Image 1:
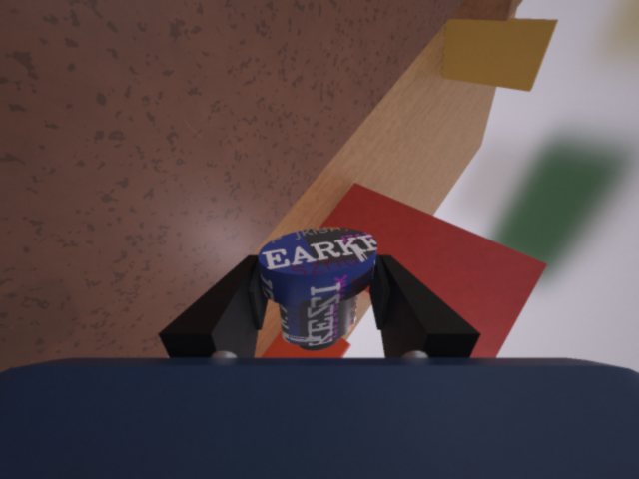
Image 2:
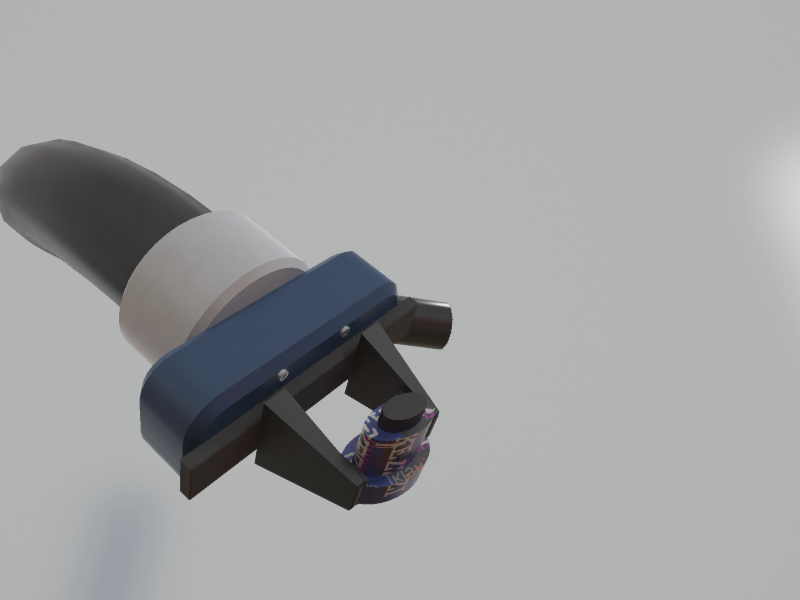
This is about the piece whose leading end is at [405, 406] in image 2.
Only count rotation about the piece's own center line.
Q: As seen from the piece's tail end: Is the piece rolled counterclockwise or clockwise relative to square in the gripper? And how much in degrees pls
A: counterclockwise, 17°
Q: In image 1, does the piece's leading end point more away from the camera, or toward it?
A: away
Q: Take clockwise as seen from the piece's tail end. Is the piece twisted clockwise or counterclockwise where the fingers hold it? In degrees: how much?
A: counterclockwise, 17°
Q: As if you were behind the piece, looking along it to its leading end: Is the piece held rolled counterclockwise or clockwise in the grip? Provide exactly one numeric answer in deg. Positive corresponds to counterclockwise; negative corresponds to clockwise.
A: 17
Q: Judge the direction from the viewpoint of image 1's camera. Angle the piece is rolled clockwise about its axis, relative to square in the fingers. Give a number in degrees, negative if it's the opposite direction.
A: -17
